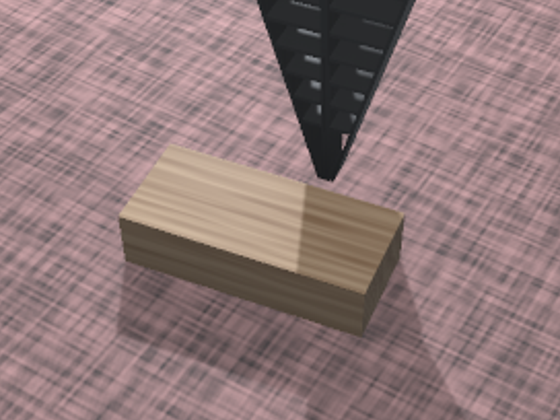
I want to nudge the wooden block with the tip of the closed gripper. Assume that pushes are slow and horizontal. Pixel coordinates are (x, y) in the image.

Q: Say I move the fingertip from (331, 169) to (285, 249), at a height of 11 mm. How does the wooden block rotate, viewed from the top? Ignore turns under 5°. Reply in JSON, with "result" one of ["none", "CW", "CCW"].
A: {"result": "CW"}
